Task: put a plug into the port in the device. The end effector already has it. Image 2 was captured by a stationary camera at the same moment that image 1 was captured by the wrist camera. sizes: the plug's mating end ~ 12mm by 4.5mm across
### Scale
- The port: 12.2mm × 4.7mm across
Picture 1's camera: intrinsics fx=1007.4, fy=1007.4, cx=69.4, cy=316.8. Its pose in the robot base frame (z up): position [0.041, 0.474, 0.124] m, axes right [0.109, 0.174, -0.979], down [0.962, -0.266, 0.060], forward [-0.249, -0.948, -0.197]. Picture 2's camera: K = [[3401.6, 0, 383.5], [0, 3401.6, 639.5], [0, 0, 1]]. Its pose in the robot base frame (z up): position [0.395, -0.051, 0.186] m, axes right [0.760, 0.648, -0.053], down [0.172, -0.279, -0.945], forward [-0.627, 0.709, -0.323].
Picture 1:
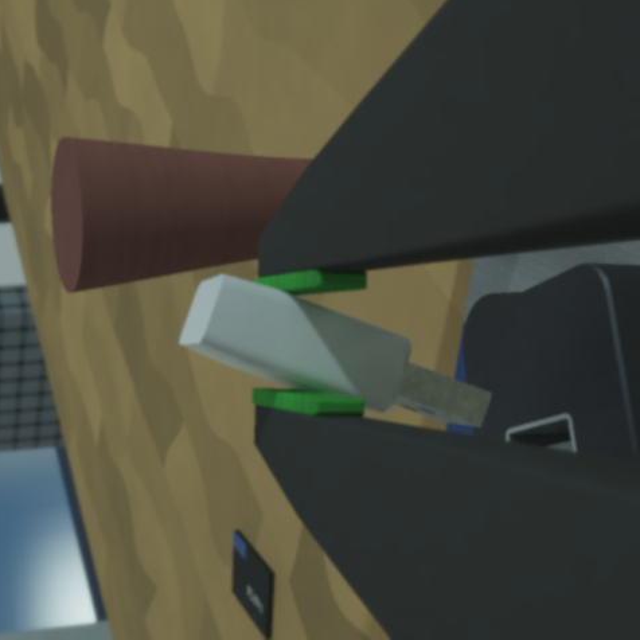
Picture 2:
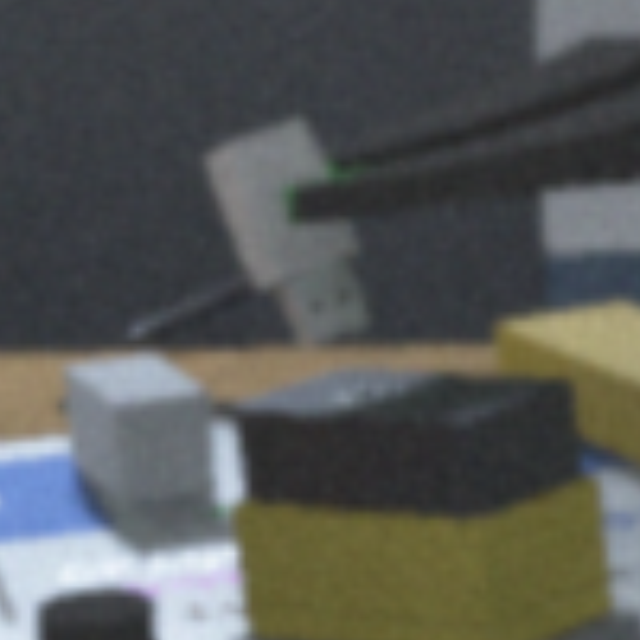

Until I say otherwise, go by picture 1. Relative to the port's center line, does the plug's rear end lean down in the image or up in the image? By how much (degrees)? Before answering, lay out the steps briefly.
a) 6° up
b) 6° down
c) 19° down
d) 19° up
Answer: Tip at (465, 407)
30 mm back along its center line: (243, 326)
If it were straight, that would be at (237, 404)
The difference has a component of 79.5 px up in the image
At about 8.16 px/mm, that's 79.5 / 8.16 = 9.7 mm
Its rear end leans asin(9.7 / 30) = 19° that way, so its tip points down in the image
=> d
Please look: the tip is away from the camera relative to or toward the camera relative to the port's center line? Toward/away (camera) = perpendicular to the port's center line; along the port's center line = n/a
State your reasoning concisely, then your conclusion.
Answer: Picture 1: tip at (465, 407), port at (539, 444)
Picture 2: tip at (337, 337), port at (366, 392)
Let g be the gap along the axis, d the offset away from picture 1's camera, and s the offset downward in picture 1
s ≈ -4.5 mm
In picture 1 it looks 8.3 mm out along the axis: 0.82 g + 0.57 d + 0.01 s = 8.3
In picture 2 it looks 9.7 mm out along the axis: 0.98 g - 0.12 d - 0.15 s = 9.7
Solving: g = 9.4 mm, d = 1.2 mm
=> Away
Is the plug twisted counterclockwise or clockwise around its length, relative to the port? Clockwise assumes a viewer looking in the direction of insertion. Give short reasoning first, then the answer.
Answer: Across its tip, its midline runs from (459, 424) to (471, 391)
Matched to the port, that would run from (462, 424) to (469, 391)
So it's rolled about 15° clockwise
=> Clockwise
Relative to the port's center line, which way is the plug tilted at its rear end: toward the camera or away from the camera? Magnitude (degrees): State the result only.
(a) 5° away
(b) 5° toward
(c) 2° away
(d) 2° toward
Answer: a
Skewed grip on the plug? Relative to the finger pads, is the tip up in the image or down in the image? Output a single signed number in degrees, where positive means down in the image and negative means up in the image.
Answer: 18
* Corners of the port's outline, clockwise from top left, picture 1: (508, 433), (568, 417), (574, 457), (513, 469)
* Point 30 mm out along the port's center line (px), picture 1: (315, 443)
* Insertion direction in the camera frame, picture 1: [0.98, 0.03, 0.17]
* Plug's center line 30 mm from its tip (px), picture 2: (267, 170)
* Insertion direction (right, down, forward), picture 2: [0.12, 0.96, 0.27]
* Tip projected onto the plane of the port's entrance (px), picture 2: (344, 391)
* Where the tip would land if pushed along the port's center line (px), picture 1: (532, 408)
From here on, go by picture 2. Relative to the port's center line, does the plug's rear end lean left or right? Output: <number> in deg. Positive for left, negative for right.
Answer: 15
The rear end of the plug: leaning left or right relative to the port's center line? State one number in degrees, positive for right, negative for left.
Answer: -15
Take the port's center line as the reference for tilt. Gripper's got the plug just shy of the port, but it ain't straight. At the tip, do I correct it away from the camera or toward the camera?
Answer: Away
